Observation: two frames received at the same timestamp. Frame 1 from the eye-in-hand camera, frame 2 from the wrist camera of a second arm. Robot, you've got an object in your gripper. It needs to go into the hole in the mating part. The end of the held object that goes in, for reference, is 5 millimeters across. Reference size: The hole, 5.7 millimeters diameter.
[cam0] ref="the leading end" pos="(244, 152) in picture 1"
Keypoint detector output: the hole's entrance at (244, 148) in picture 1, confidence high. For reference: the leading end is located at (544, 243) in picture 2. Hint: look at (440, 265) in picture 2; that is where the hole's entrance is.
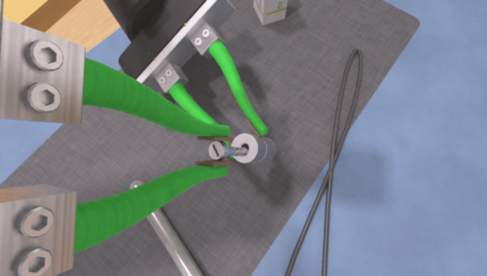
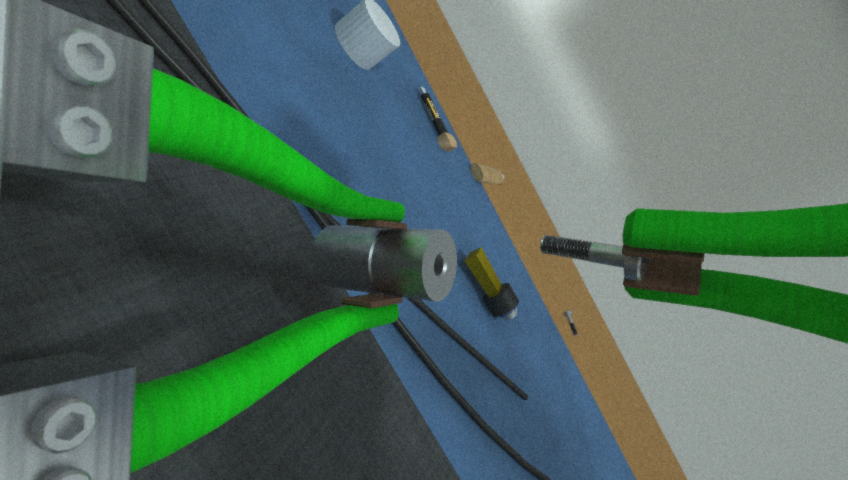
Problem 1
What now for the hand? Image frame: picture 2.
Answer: Tilt the object's rear end 6 deg toward the top of the picture and 6 deg to the far side, pivoting on its leading end. Shift the object 0.73 cm toward the bottom of the picture and 0.92 cm to the near side. Then guide it straight in.
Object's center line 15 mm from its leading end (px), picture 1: (227, 151)
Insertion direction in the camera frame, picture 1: [0.41, 0.06, 0.91]
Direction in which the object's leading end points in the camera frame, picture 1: [0.54, 0.08, 0.84]
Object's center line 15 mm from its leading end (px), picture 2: (604, 253)
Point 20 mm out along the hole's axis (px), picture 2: (513, 271)
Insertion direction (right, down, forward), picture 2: [-0.86, -0.05, 0.50]
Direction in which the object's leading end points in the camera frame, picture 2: [-0.79, -0.15, 0.59]
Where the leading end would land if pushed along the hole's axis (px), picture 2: (458, 239)
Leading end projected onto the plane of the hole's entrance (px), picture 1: (260, 153)
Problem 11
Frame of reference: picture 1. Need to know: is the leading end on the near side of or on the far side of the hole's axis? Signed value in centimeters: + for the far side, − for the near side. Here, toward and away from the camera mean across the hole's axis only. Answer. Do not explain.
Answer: -1.15
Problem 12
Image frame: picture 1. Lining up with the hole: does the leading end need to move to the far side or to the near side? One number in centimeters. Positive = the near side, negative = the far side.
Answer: -1.15
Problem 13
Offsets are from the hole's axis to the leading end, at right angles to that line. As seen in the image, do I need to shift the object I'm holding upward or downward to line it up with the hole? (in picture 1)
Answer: upward
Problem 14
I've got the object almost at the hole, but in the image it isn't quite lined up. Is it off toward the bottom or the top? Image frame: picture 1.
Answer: bottom
